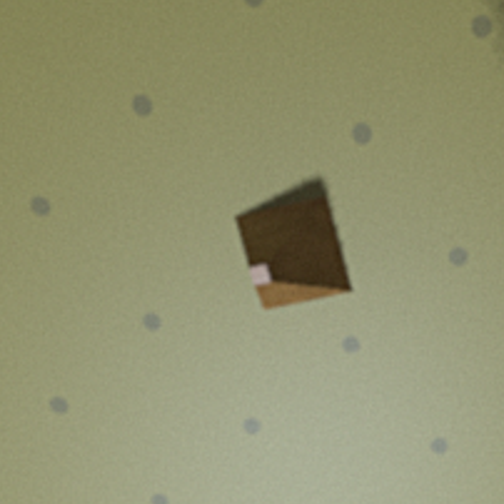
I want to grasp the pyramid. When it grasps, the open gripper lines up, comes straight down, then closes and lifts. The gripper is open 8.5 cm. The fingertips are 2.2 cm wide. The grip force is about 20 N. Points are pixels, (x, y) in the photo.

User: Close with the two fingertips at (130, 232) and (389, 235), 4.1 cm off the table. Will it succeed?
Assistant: Yes
